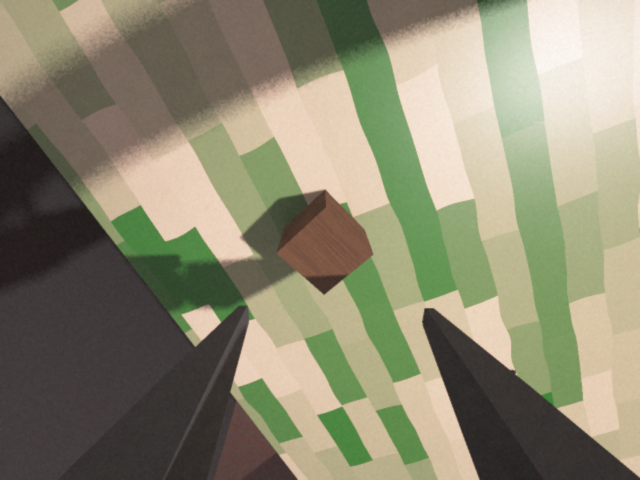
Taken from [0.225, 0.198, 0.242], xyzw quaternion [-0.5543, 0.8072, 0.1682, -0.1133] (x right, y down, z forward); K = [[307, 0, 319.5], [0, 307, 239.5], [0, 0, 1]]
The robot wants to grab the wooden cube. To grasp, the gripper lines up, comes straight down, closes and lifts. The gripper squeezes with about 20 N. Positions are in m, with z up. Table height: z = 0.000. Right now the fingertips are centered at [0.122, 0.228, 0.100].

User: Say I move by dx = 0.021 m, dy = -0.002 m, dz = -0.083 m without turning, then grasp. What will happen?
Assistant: It's held firmly, and lifts cleanly.
